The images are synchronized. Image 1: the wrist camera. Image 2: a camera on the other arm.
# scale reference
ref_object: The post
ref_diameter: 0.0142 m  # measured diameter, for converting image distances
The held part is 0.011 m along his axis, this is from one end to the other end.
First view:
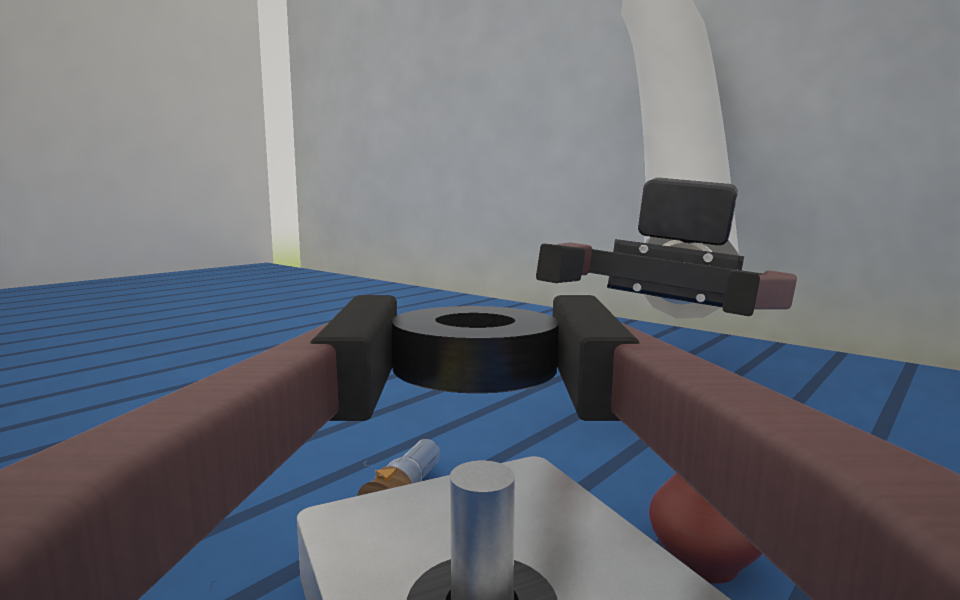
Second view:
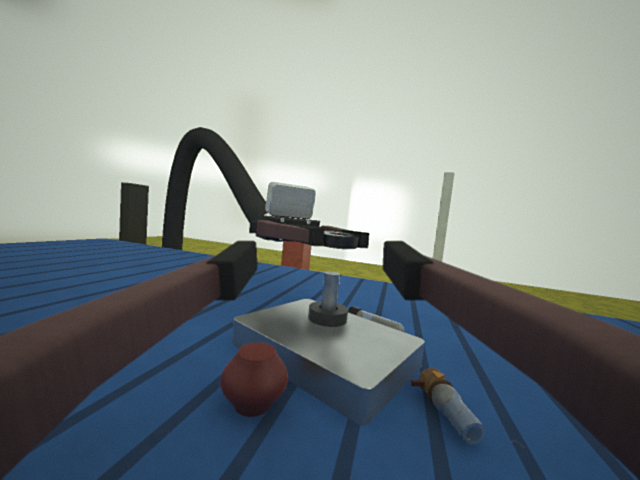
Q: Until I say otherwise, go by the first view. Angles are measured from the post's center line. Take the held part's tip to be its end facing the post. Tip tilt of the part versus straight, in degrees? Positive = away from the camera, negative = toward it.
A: -2°
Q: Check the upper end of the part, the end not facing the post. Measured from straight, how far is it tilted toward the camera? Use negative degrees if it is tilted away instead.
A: -2°
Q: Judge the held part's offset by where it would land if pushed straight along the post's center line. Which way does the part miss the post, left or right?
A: left
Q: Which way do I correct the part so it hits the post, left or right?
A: right
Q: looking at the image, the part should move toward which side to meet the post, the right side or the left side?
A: the right side
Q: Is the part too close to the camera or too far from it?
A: Too far
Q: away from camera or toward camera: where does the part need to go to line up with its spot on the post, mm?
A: toward camera, 0.7 mm
